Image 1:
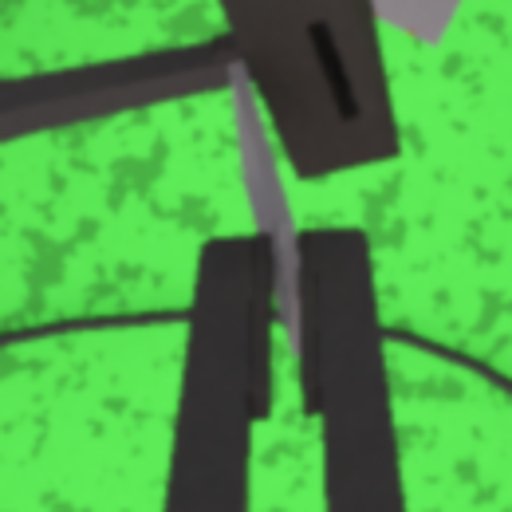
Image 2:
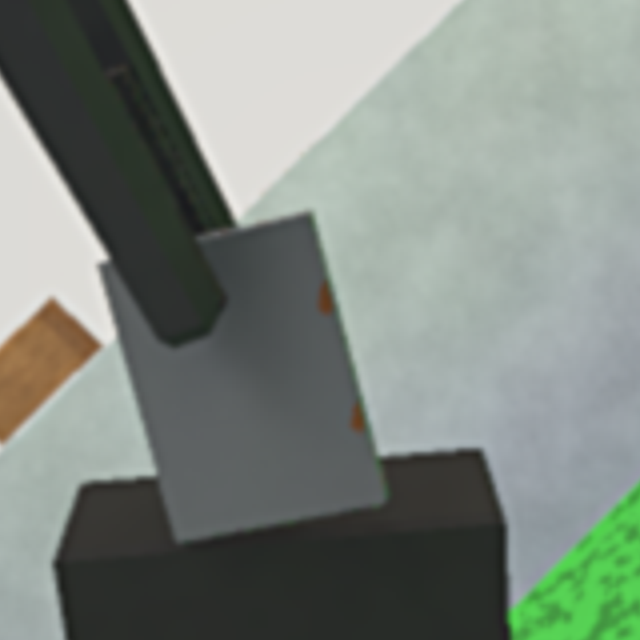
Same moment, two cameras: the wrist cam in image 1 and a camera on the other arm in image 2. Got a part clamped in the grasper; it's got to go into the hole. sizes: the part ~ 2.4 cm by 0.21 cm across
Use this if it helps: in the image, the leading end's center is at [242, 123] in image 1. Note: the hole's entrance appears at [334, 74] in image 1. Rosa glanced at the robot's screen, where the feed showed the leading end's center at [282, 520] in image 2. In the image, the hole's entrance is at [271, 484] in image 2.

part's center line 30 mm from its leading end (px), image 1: [290, 281]
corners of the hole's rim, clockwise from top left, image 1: [306, 26], [326, 21], [360, 118], [342, 122]
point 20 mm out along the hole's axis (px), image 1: [353, 192]
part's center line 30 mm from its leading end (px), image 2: [208, 254]
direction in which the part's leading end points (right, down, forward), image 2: [0.25, 0.96, 0.12]
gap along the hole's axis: 3.4 mm
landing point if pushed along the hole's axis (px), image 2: [284, 548]
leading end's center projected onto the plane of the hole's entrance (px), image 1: [241, 104]
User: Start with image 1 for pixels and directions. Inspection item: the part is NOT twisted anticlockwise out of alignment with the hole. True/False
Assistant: True
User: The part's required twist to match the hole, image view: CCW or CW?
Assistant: CCW
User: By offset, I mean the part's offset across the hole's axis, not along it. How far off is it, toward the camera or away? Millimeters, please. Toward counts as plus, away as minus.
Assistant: -4.2 mm
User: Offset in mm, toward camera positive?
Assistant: -4.2 mm
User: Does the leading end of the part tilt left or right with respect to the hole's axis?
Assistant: left
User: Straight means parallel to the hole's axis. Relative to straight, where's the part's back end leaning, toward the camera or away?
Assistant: It's leaning toward the camera.
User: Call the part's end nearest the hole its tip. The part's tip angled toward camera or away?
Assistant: away
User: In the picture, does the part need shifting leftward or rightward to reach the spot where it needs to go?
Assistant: It needs shifting rightward.
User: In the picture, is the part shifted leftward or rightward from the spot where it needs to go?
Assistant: It's shifted leftward.
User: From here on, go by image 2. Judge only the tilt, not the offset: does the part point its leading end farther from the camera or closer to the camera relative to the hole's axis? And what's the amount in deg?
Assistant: closer, 11°
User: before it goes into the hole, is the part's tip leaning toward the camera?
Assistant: yes
